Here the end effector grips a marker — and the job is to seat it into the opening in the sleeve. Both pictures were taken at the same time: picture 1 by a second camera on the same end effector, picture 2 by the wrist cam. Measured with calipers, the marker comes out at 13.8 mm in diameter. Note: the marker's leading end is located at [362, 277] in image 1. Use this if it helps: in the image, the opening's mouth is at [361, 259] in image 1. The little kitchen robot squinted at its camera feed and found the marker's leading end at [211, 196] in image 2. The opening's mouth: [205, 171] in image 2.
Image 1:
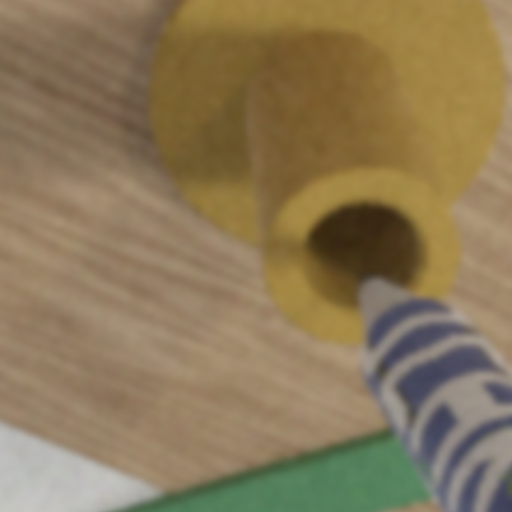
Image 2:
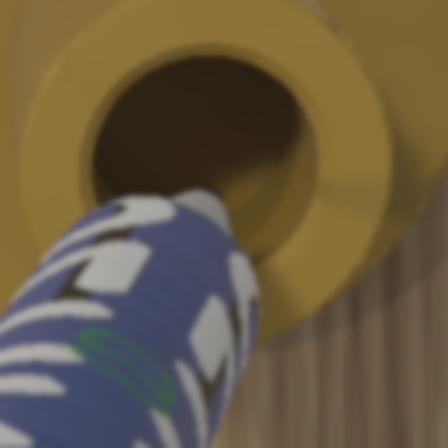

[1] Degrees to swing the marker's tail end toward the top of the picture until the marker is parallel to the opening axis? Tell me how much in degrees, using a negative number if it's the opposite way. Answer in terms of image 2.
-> 1
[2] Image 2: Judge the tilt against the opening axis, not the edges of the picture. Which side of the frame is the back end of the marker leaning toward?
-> Left
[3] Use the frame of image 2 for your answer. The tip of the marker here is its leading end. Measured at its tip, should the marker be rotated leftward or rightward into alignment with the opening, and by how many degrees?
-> Leftward, 11°
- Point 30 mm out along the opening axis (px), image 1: [387, 368]
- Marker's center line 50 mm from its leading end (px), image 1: [459, 412]
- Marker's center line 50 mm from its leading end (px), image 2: [99, 390]
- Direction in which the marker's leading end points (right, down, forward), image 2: [0.23, -0.36, 0.90]
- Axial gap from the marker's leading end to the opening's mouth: 6.0 mm
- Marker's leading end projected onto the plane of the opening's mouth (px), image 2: [206, 179]
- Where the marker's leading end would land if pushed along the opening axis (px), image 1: [358, 257]
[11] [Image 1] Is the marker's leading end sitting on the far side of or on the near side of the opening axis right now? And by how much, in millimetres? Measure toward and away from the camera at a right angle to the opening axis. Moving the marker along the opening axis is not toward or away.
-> Near side, 0.4 mm
